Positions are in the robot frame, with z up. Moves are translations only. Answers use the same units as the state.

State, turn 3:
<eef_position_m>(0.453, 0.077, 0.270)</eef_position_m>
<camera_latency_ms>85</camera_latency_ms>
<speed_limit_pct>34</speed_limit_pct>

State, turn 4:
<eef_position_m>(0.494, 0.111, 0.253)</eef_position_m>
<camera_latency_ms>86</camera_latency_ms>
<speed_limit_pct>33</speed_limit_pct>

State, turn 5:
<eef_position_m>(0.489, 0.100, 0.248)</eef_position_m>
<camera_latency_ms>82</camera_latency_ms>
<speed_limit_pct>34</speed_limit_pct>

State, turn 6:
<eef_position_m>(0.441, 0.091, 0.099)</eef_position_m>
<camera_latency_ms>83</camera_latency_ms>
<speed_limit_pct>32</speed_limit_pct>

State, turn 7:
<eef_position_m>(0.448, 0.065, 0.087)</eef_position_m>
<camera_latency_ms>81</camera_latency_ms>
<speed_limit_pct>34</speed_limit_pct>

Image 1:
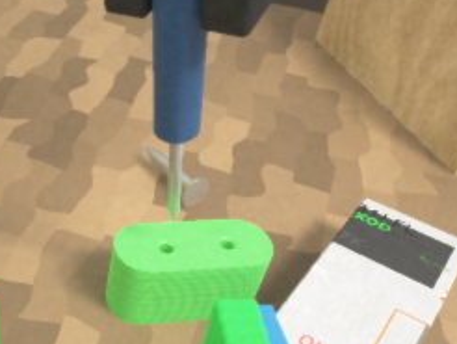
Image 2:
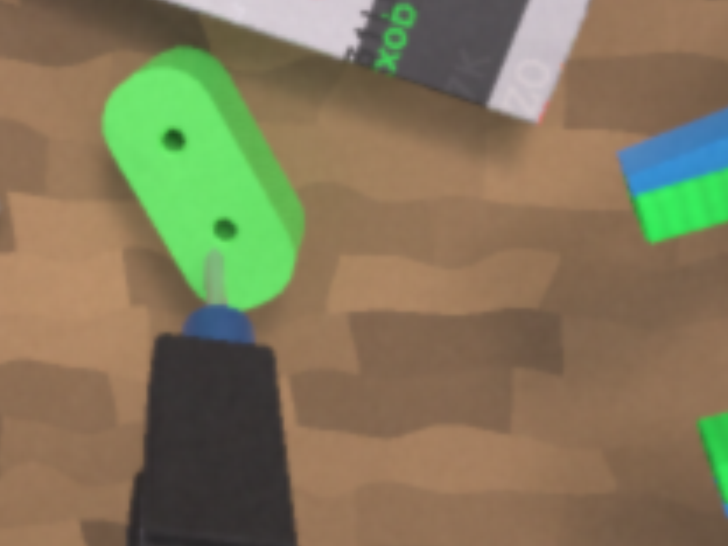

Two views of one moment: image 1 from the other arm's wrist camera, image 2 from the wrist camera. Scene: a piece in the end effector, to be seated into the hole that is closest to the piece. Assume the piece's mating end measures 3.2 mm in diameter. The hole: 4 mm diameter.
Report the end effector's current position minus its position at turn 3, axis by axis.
(-0.005, -0.012, -0.183)
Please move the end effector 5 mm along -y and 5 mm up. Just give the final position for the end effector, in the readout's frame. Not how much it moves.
(0.448, 0.060, 0.092)
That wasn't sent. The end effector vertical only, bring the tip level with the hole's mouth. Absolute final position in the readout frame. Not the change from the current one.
(0.448, 0.065, 0.078)
